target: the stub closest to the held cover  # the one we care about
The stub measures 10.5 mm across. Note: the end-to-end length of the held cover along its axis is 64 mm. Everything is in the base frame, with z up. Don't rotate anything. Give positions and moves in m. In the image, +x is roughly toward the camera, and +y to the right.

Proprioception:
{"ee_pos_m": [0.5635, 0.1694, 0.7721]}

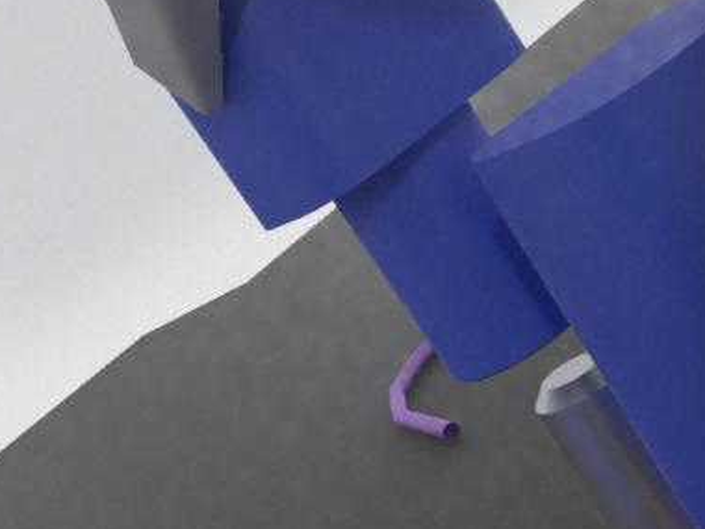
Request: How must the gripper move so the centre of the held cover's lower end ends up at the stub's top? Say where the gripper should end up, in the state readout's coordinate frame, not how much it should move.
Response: [0.5639, 0.1717, 0.7664]
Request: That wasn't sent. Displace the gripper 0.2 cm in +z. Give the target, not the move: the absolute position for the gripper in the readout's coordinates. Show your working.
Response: Now at [0.5635, 0.1694, 0.7721]
Move by [0.0000, 0.0000, 0.0020]
x: 0.5635 + 0.0000 = 0.5635
y: 0.1694 + 0.0000 = 0.1694
z: 0.7721 + 0.0020 = 0.7741
Answer: [0.5635, 0.1694, 0.7741]
